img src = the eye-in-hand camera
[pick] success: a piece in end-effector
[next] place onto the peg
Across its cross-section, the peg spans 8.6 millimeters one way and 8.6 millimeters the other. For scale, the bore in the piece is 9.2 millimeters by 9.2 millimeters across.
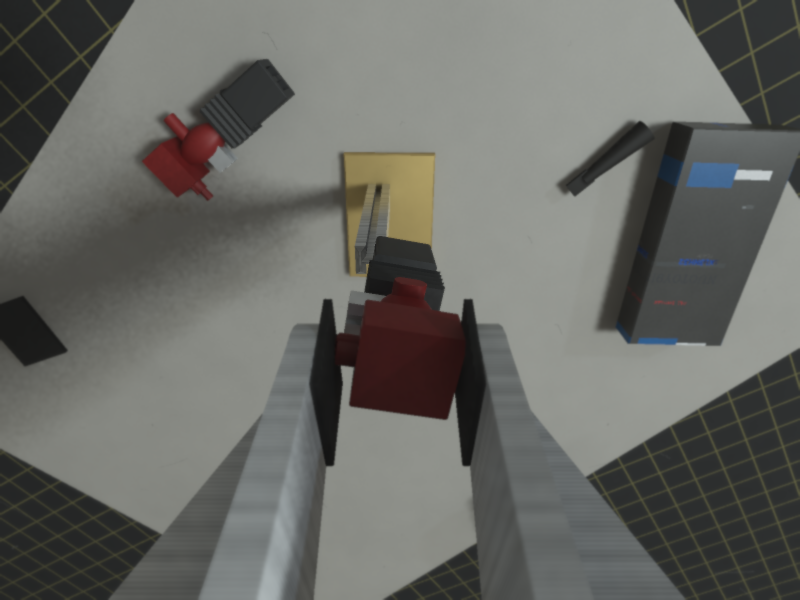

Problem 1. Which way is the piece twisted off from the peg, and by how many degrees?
Clockwise, 10°

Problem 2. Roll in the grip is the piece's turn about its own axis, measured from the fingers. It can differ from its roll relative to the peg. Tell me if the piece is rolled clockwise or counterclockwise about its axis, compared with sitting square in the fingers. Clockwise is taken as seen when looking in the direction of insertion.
Clockwise

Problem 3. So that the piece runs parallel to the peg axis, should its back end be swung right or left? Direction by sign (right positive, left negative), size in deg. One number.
-1

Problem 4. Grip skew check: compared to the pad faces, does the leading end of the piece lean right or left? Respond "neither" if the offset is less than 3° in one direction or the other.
neither

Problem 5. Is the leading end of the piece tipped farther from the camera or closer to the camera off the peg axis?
Farther

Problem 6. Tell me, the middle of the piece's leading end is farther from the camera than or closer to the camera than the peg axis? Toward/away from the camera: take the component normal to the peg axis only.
Closer

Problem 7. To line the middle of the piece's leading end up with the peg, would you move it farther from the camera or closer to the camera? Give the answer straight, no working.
Farther

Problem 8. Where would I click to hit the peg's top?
(370, 261)

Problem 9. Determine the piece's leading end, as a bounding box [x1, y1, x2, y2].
[367, 234, 431, 295]

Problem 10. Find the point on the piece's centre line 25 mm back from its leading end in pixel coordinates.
(401, 300)

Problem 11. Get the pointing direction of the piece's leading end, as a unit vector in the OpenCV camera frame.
[-0.02, -0.37, 0.93]

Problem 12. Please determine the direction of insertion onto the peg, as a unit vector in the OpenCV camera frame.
[0.00, -0.47, 0.88]

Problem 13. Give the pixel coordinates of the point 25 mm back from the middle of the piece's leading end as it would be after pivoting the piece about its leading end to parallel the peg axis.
(399, 311)

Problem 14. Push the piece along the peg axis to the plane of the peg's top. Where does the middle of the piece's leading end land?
(399, 260)
